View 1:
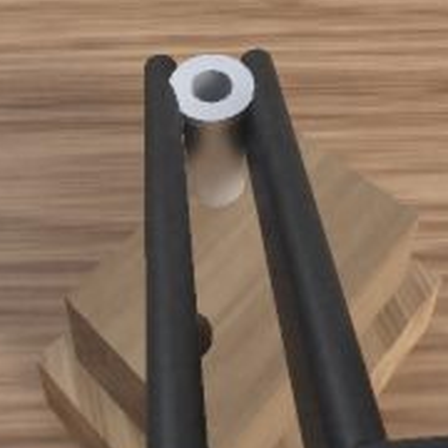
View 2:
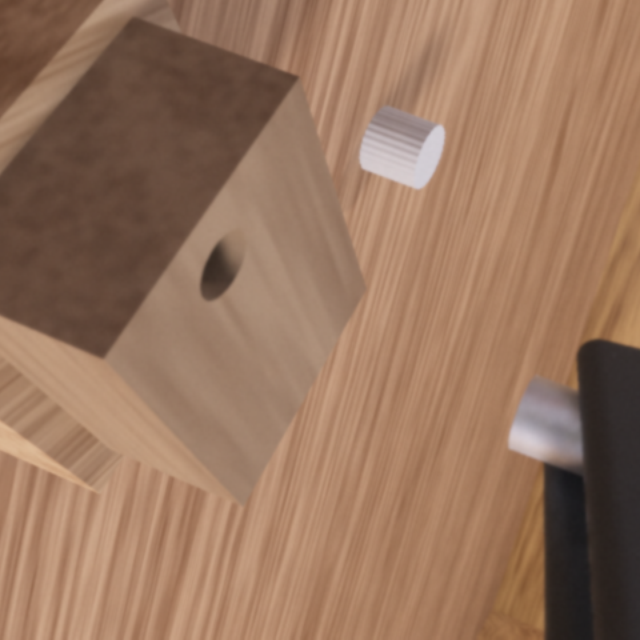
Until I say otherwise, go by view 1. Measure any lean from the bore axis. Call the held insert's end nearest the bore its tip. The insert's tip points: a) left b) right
b
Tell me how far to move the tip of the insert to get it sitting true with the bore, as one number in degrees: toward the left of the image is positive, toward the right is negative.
2°
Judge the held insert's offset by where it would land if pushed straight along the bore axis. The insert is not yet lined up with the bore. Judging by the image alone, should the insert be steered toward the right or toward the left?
Toward the left
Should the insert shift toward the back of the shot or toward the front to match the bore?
Toward the front
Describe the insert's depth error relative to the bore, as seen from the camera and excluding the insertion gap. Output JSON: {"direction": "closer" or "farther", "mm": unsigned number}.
{"direction": "farther", "mm": 4}
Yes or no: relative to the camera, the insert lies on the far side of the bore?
Yes
